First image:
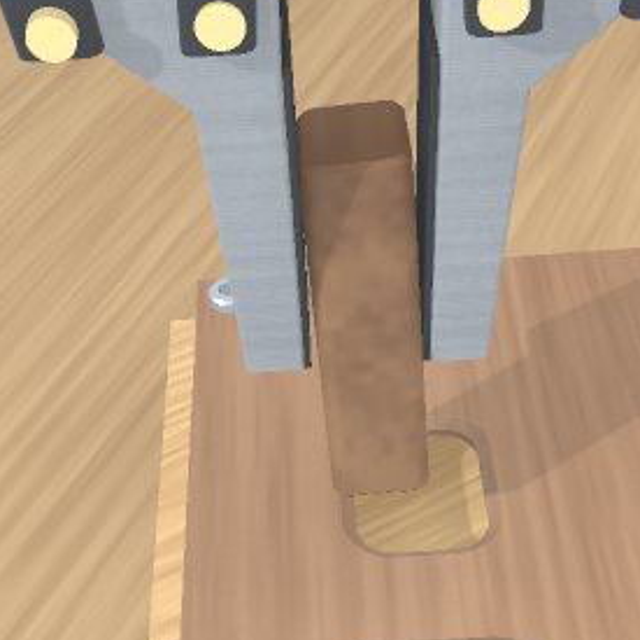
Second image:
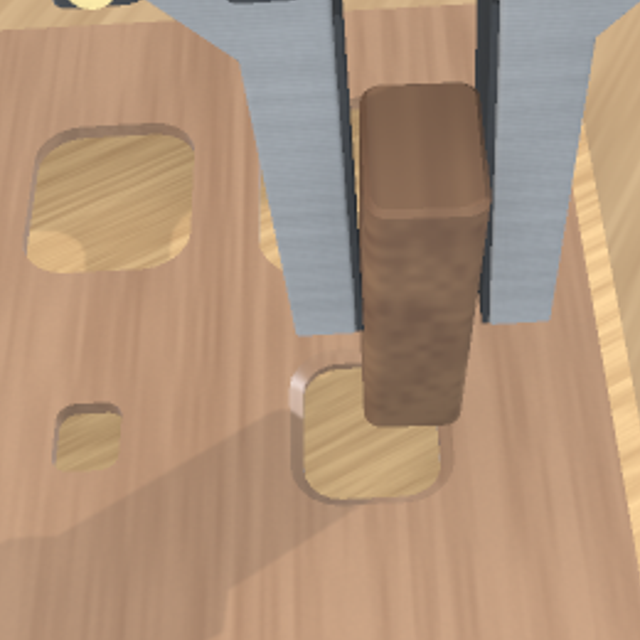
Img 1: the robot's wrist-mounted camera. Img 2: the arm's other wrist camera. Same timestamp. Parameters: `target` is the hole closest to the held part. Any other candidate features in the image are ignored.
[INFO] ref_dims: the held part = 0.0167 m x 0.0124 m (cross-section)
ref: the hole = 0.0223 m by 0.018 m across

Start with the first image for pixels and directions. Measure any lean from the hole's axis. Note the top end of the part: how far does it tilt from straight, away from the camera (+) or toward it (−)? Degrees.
8°
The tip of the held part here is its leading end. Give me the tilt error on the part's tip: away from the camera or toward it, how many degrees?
Toward the camera, 8°
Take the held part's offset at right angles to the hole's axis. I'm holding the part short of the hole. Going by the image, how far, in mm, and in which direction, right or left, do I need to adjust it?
5.3 mm, right
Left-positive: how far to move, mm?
-5.3 mm
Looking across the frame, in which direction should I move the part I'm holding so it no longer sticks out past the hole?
To the right.
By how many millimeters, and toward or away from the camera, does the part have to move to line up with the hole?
2.4 mm away from the camera.
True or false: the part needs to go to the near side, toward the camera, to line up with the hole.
False
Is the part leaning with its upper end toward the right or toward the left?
Its upper end is leaning toward the left.
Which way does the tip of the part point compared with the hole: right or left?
Right
